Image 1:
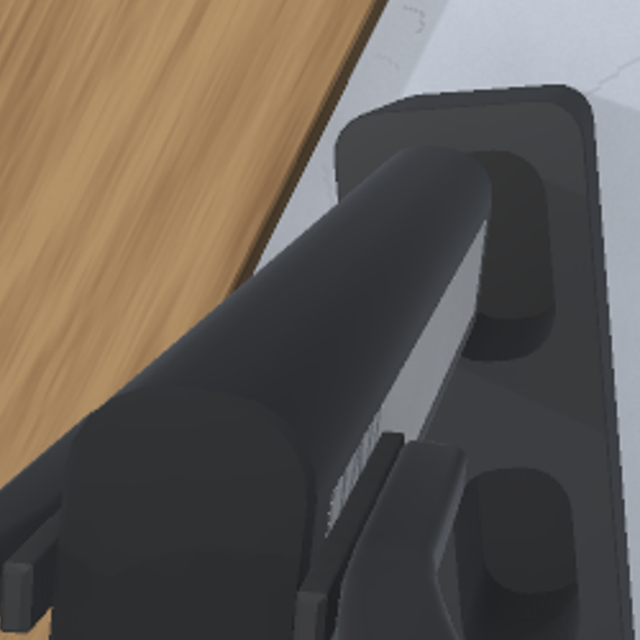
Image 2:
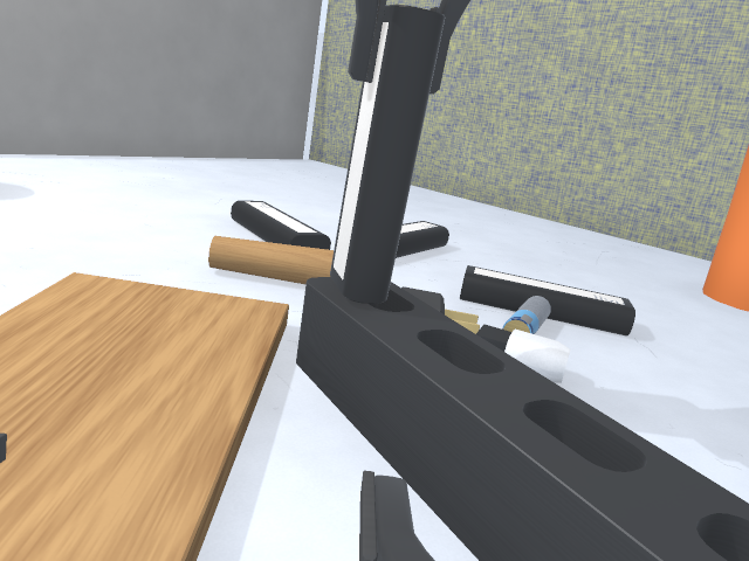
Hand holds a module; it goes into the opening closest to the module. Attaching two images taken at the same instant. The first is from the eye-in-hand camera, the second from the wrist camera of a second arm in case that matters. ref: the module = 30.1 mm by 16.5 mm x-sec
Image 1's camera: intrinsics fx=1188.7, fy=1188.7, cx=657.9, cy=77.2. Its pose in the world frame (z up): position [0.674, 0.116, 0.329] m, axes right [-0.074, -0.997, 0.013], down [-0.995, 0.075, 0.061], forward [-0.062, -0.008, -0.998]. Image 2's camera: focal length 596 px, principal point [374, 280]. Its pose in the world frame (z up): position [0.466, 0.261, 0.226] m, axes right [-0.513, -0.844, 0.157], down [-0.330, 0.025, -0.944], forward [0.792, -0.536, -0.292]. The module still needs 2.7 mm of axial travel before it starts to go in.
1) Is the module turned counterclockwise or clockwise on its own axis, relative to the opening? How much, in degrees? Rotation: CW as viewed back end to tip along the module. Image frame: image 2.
clockwise, 13 deg
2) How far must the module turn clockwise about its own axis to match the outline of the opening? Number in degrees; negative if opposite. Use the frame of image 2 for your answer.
-13
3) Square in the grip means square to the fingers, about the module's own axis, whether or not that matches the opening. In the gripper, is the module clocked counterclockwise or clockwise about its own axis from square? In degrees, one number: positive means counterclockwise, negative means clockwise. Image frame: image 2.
-2
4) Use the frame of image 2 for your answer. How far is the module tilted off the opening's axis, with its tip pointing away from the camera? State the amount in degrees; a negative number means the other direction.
2
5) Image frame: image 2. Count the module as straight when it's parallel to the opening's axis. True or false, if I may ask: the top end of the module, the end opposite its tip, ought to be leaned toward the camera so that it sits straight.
False
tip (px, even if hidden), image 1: [428, 247]
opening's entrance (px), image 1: [490, 256]
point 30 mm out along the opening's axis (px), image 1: [459, 308]
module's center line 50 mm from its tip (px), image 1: [342, 370]
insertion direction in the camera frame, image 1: [-0.01, -0.06, 1.00]
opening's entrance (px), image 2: [379, 295]
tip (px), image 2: [357, 287]
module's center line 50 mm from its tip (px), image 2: [382, 151]
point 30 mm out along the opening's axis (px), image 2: [392, 217]
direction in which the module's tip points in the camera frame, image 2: [-0.18, 0.93, 0.33]
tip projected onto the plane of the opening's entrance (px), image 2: [356, 294]
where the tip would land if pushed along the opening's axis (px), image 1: [431, 244]
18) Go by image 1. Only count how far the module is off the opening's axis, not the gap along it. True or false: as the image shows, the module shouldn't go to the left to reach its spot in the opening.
True
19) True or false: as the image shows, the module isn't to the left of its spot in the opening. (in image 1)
False
